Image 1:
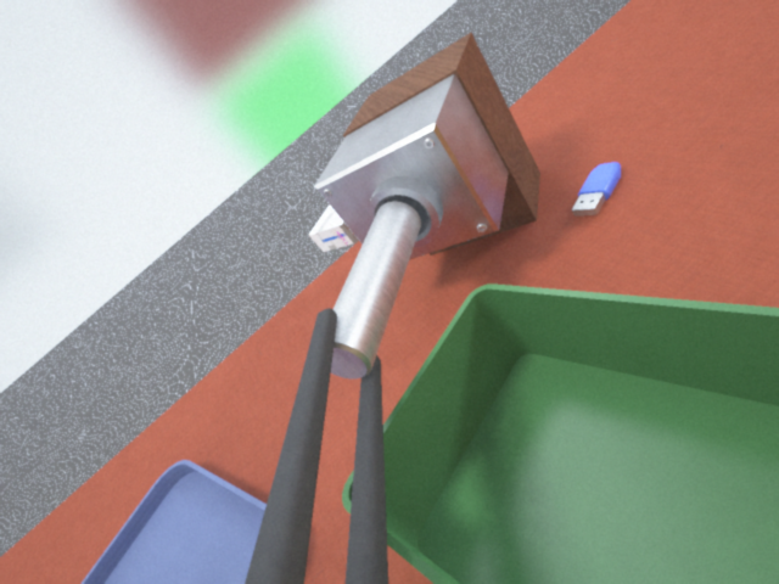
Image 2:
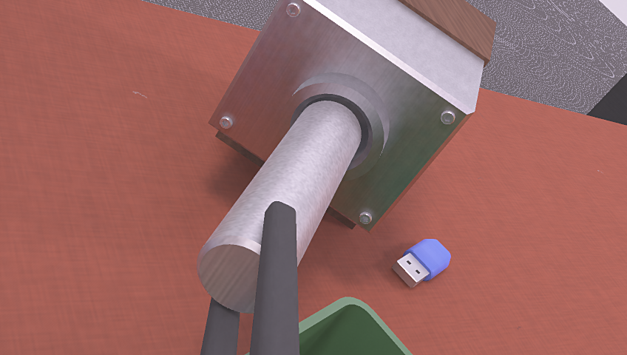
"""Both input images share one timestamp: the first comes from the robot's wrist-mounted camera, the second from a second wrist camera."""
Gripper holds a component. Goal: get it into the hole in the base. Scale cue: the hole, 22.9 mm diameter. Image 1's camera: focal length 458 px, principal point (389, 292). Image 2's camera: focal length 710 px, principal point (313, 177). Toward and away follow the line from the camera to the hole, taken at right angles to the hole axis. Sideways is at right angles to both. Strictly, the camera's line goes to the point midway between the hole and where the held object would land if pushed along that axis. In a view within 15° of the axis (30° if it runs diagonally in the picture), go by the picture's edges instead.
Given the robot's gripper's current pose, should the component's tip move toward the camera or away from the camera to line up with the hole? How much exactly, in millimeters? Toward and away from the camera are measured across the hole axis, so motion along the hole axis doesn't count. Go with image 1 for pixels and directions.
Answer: 0.0 mm
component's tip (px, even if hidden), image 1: (399, 218)
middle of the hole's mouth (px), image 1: (402, 219)
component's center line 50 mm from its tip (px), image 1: (366, 300)
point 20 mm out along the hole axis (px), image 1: (391, 249)
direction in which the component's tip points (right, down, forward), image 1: [0.26, -0.71, 0.65]
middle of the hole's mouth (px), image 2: (330, 133)
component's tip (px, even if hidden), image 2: (330, 129)
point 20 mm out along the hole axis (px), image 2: (313, 162)
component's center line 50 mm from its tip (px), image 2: (279, 211)
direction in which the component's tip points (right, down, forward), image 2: [0.27, -0.46, 0.85]
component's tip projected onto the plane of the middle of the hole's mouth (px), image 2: (330, 129)
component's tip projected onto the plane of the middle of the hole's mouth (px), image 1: (399, 218)
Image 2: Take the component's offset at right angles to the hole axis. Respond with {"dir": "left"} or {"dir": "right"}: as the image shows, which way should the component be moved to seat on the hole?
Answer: {"dir": "right"}
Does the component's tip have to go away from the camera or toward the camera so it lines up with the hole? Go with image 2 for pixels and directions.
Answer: away
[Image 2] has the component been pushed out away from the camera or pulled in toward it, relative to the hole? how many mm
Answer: pulled in toward the camera, 1.2 mm
